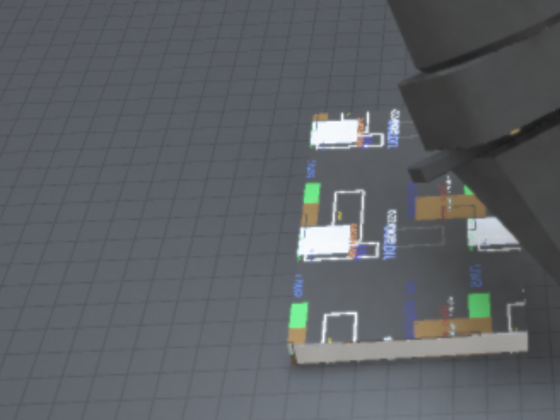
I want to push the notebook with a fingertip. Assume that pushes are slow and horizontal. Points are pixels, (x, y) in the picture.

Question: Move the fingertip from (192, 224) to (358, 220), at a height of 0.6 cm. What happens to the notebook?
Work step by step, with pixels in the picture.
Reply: In the picture, it goes mostly right.
The center of mass is at (410, 222).
The push's line passes through the center of mass.
Pushing right, through the center of mass, slides it with almost no turn.
Answer: It slides along with almost no turn.
